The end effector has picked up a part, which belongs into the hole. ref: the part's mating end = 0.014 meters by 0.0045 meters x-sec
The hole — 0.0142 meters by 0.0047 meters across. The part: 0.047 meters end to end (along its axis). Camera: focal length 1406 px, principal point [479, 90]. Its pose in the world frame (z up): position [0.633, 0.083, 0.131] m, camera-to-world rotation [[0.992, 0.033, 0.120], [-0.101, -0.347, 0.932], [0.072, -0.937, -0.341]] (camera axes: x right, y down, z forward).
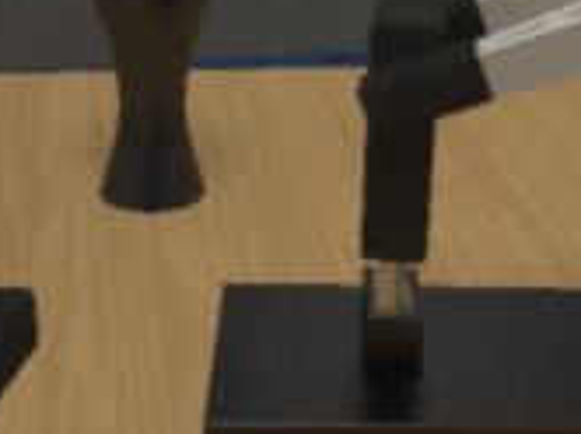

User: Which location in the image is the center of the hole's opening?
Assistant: [392, 292]
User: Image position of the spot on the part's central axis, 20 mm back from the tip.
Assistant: [399, 174]
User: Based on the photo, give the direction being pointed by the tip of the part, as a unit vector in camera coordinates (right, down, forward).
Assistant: [-0.07, 0.94, 0.34]
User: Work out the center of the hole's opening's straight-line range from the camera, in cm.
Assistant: 24.1 cm
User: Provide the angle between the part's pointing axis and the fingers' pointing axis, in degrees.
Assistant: 67
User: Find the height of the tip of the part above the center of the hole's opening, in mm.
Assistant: 6.6
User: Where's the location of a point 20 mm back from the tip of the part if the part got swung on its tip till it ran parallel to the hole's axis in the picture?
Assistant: [399, 174]
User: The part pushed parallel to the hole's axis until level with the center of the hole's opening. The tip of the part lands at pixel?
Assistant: [390, 325]
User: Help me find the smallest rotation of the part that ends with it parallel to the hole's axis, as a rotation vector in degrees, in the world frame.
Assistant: [0, 0, 0]
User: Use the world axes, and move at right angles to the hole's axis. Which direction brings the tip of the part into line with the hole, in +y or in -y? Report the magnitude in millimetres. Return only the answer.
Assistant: 11.1 mm +y
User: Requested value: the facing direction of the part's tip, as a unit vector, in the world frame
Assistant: [0.00, 0.00, -1.00]
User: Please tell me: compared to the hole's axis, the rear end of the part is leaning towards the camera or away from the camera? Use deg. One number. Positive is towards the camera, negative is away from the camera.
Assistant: 0
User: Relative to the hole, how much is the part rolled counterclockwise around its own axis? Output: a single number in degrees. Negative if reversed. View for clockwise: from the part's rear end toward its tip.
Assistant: -5
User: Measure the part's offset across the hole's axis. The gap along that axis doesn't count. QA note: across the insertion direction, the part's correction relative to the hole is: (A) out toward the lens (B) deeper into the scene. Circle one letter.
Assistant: B
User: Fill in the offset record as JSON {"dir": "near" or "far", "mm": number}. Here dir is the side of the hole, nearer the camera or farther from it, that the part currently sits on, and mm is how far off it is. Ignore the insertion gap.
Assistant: {"dir": "near", "mm": 11.1}
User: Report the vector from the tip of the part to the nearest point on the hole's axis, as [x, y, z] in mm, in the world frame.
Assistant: [0.8, 11.1, 0.0]
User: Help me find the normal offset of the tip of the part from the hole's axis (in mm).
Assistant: 11.1
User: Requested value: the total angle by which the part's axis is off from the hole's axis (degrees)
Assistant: 0
